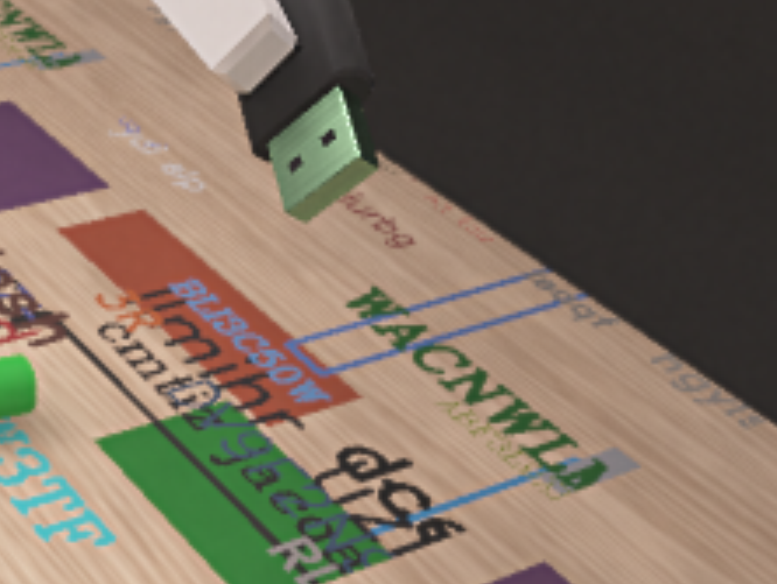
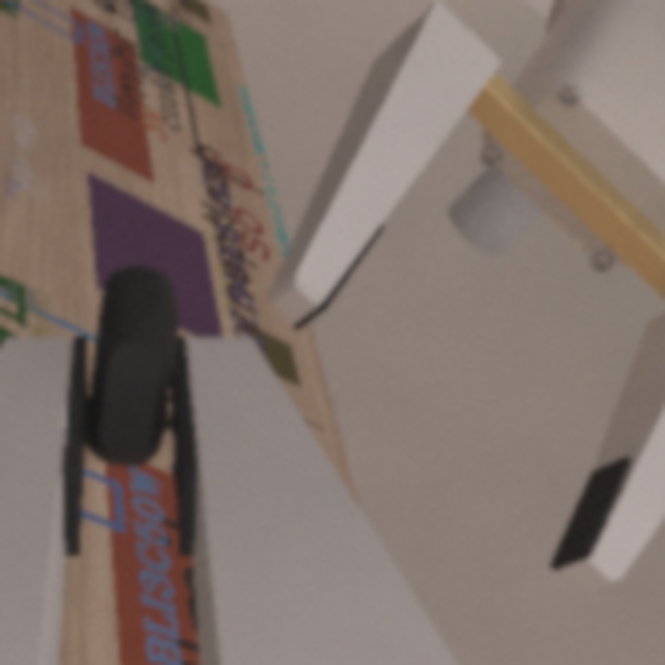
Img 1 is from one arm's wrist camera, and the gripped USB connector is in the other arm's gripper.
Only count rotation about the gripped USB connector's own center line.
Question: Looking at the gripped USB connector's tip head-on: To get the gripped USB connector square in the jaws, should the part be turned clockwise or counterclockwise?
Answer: Clockwise

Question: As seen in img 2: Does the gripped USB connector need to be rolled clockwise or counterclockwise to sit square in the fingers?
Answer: Counterclockwise

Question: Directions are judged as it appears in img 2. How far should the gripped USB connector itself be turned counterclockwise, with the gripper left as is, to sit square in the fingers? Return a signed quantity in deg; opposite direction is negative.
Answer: 7.4

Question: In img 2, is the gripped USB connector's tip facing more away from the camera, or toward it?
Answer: Away

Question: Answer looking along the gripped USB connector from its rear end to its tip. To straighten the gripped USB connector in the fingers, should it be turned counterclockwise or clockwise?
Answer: Counterclockwise

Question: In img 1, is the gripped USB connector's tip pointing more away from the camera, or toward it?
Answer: Toward
